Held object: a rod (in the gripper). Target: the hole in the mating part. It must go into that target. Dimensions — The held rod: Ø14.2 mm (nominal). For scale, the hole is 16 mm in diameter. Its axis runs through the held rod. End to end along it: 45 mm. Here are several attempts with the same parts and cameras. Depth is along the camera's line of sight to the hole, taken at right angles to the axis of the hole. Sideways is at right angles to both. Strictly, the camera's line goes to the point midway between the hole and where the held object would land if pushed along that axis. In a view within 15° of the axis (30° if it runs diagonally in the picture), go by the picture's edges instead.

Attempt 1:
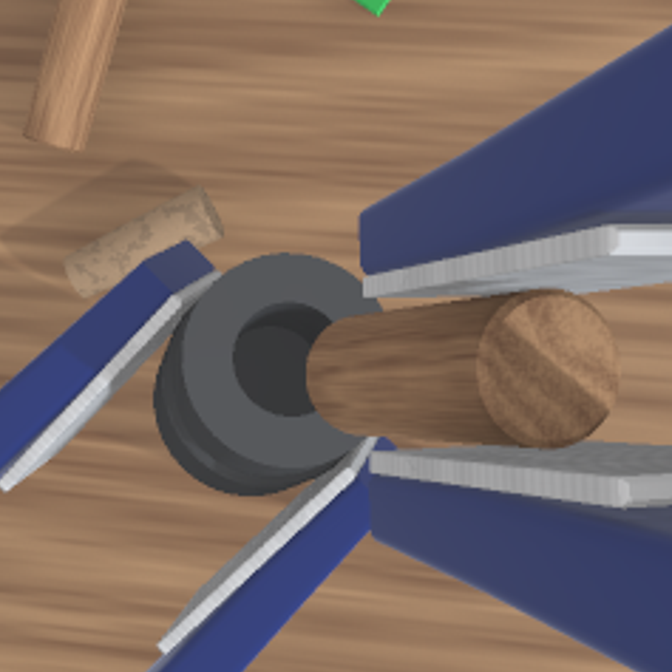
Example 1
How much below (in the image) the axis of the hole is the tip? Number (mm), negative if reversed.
5.8

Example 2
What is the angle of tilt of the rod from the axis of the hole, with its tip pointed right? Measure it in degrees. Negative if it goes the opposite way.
-11

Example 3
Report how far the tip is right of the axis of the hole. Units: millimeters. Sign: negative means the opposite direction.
4.3

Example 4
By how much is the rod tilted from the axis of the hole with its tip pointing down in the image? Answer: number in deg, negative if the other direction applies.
-7
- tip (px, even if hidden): (360, 375)
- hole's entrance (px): (290, 359)
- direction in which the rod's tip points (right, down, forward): [-0.28, 0.03, 0.96]

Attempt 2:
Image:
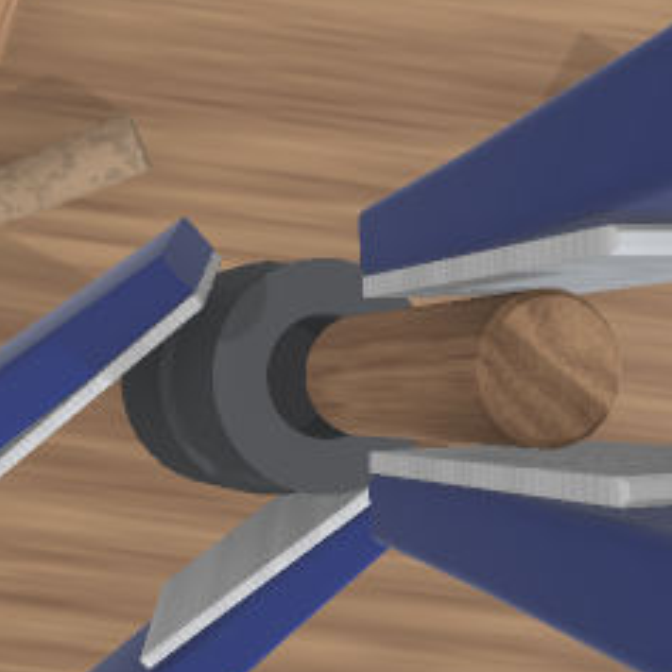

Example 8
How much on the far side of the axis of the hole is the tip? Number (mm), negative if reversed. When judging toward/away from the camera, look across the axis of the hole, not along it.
0.0

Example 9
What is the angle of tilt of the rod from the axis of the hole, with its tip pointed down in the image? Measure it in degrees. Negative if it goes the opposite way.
0

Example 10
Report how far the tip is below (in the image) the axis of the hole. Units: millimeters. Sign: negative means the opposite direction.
0.0

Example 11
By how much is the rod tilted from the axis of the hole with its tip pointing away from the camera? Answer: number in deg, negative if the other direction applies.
0
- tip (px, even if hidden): (360, 375)
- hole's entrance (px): (326, 376)
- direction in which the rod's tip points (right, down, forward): [-0.28, 0.03, 0.96]

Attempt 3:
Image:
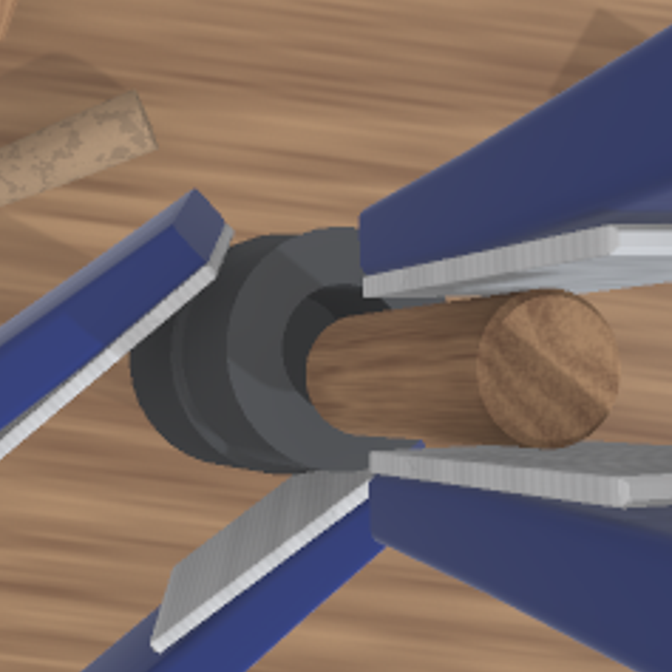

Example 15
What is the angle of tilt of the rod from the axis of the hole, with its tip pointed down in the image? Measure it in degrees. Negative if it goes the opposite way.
0

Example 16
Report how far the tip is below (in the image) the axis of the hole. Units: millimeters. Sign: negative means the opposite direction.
3.2

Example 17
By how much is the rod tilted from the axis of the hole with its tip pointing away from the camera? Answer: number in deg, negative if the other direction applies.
0
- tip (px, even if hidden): (360, 375)
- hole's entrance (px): (344, 349)
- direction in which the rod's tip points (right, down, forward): [-0.28, 0.03, 0.96]

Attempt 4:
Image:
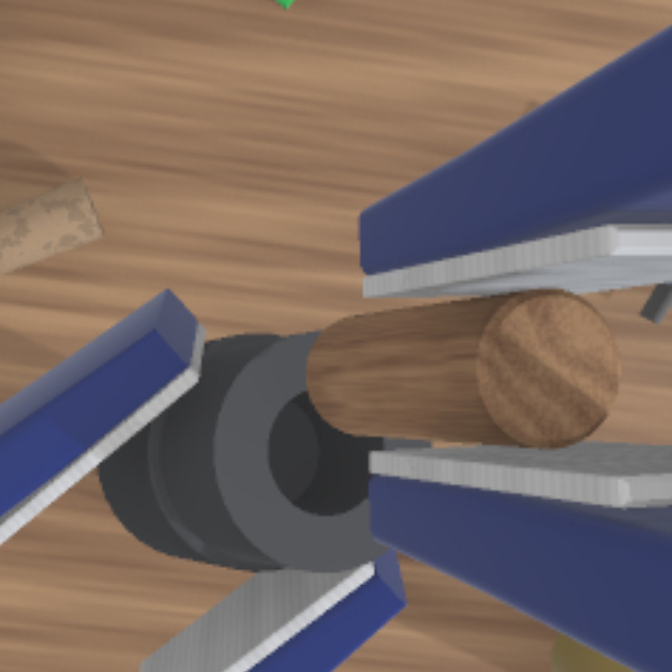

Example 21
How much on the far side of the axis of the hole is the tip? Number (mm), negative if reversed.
0.8

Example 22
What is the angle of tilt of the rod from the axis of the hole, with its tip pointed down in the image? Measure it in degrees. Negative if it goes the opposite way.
-2

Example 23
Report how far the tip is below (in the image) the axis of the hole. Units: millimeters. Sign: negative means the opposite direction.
-8.9

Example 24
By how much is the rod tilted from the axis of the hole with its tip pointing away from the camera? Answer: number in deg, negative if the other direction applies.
5
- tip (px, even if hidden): (360, 375)
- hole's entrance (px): (326, 451)
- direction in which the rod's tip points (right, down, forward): [-0.28, 0.03, 0.96]

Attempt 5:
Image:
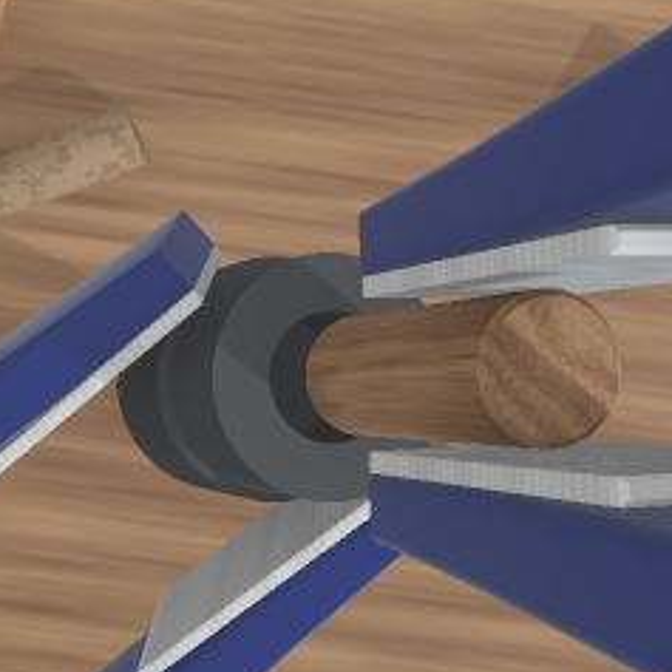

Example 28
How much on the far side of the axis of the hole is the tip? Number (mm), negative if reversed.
2.5

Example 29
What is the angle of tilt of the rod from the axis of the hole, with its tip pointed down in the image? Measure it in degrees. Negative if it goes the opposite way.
0

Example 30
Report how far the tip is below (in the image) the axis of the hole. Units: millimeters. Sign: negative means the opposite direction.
-0.1

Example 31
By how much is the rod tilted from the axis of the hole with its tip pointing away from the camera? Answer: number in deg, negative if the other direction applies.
0
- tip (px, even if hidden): (360, 375)
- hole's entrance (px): (332, 377)
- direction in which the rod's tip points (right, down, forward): [-0.28, 0.03, 0.96]

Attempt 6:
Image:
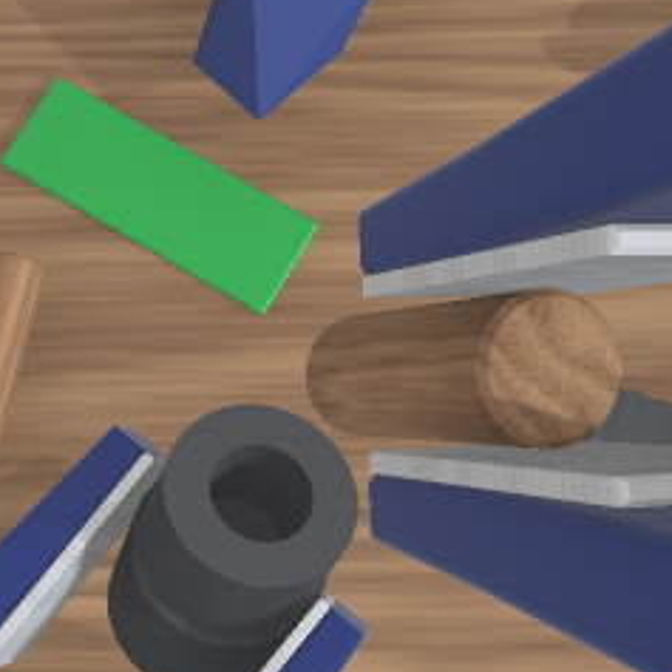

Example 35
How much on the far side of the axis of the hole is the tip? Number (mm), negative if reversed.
-5.6

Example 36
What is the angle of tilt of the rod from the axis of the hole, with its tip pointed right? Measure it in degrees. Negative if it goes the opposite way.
-18

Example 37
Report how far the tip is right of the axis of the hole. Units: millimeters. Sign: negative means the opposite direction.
3.4

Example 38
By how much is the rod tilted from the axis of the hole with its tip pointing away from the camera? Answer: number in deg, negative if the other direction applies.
23
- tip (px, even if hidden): (360, 375)
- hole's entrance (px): (261, 492)
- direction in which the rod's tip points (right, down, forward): [-0.28, 0.03, 0.96]

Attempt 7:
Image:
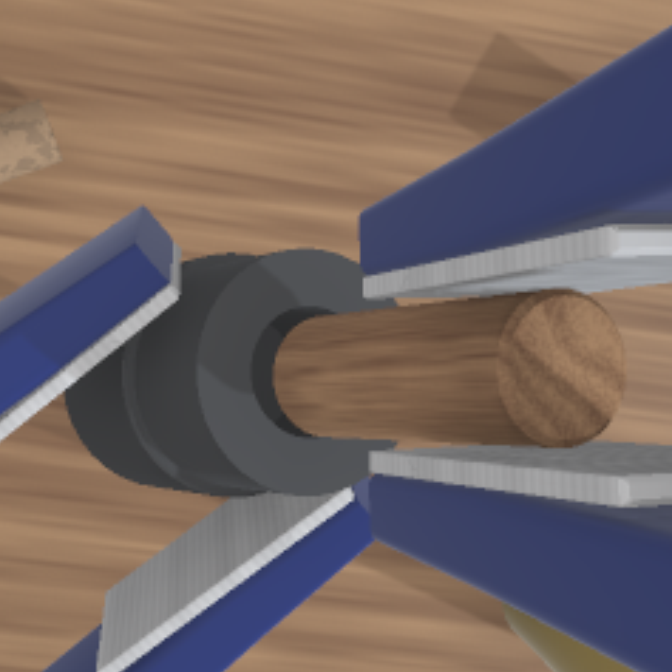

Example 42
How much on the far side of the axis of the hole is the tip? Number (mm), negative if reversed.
-0.6

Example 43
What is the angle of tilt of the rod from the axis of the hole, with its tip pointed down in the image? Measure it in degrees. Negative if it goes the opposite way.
0

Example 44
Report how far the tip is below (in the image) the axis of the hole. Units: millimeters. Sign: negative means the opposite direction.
0.6

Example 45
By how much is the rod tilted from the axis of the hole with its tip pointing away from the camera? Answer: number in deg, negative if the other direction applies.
0
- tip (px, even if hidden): (324, 376)
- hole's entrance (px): (310, 371)
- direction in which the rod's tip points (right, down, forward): [-0.41, 0.04, 0.91]
